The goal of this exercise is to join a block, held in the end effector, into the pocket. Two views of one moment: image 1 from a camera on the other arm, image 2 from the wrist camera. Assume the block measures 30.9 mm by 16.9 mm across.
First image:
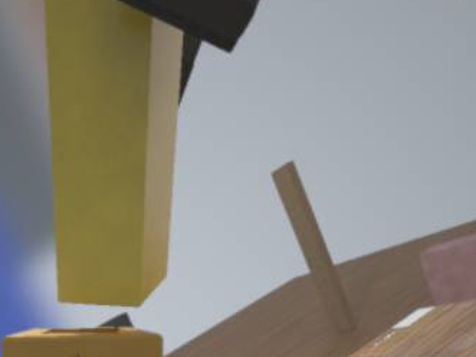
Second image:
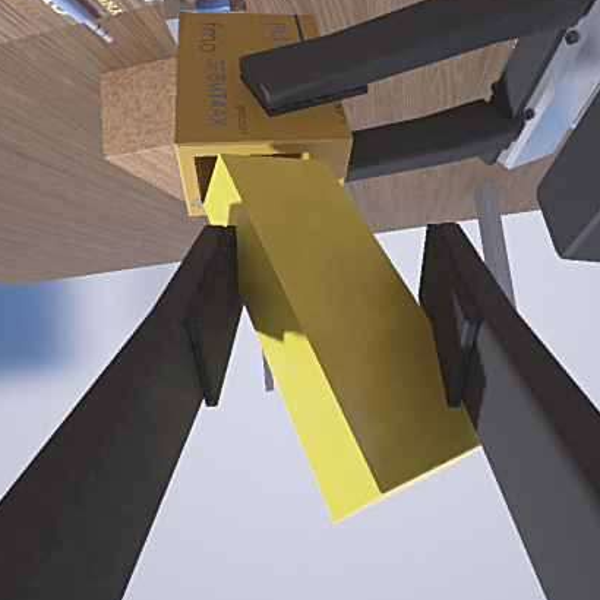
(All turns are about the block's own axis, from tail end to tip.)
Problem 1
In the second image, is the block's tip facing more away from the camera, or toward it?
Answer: away
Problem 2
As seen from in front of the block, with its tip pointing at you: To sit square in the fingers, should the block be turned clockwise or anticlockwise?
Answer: clockwise
